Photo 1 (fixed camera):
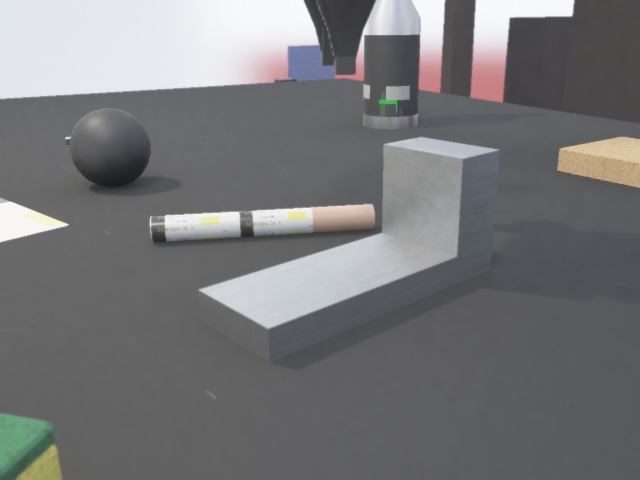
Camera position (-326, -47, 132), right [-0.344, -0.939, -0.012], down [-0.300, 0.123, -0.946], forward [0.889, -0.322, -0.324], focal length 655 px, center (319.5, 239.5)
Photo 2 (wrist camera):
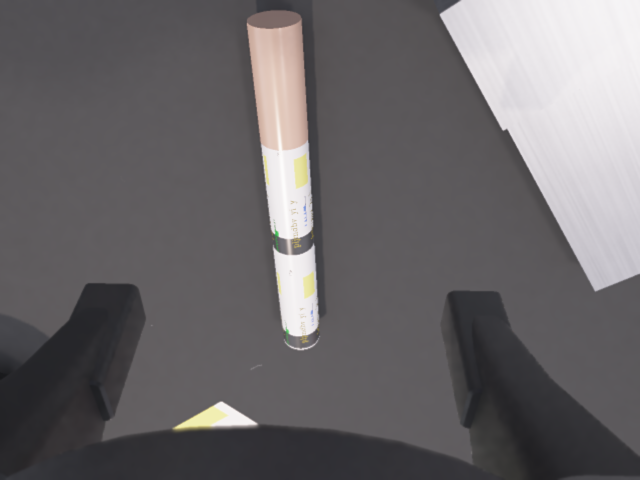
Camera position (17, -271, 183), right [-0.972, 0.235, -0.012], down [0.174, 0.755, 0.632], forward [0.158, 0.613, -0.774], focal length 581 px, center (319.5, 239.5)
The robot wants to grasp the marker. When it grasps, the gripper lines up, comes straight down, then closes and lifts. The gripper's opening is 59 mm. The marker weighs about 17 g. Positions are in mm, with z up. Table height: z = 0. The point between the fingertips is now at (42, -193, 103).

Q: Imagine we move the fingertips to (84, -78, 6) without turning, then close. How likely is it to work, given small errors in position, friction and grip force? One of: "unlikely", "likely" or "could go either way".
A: unlikely

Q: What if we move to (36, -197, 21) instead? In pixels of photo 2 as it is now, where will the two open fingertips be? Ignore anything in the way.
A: (223, 94) and (420, 98)
